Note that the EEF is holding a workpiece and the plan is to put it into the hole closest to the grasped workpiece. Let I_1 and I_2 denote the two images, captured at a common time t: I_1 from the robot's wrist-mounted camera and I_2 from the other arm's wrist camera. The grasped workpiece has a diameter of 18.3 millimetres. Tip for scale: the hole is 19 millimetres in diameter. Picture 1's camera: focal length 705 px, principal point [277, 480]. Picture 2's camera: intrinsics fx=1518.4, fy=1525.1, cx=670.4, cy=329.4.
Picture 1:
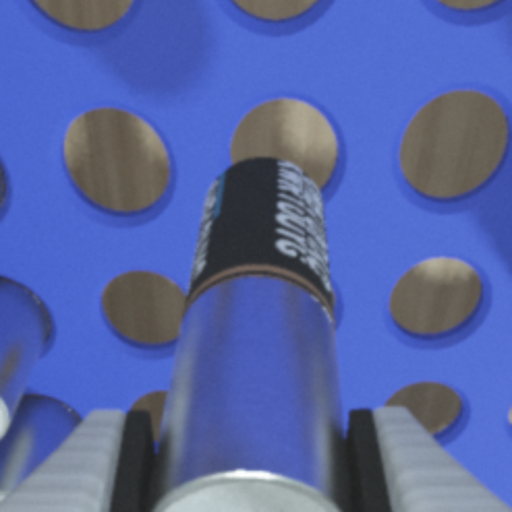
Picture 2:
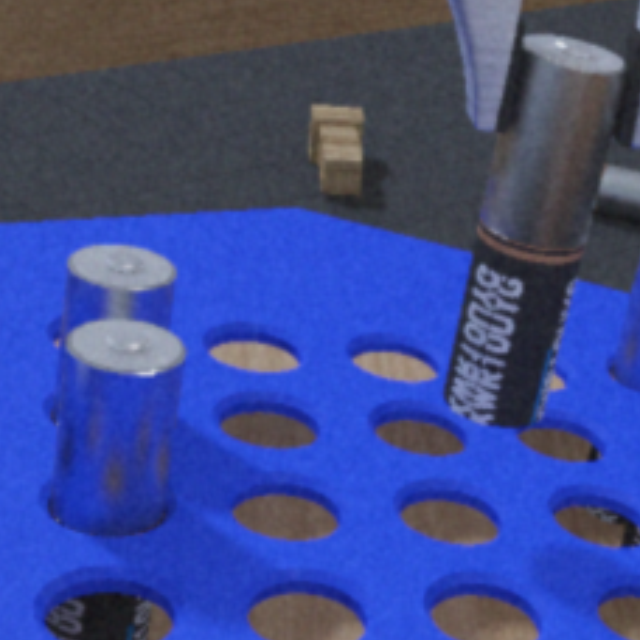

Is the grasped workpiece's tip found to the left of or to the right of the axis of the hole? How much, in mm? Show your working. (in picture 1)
Tip at [264, 218], hole at [283, 160]
Gap along the axis ≈ 22.7 mm
Pushed straight in, it lands at [266, 160]
Its miss has a component of 16.7 px to the left
Scale that way ≈ 5.77 px/mm
Offset = 16.7 / 5.77 = 2.9 mm
Answer: left, 2.9 mm

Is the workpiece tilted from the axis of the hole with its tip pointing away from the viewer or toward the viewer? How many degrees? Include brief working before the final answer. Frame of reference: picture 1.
If it were straight, the workpiece would be seen about 24° from end-on
It's seen about 24° from end-on
Its tail end leans 24 - 24 = 0°
Answer: 0°

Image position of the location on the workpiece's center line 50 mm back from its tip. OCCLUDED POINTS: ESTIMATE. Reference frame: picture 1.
[253, 436]

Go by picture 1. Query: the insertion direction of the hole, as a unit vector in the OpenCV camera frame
[0.01, -0.70, 0.71]

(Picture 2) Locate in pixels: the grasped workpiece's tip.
[492, 403]

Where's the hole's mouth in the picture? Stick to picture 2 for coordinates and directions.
[452, 510]

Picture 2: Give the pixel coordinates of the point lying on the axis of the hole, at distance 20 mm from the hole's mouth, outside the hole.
[474, 415]

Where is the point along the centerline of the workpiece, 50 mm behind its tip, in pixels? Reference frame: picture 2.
[553, 139]

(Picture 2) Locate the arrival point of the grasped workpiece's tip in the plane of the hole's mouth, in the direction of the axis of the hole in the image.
[468, 511]
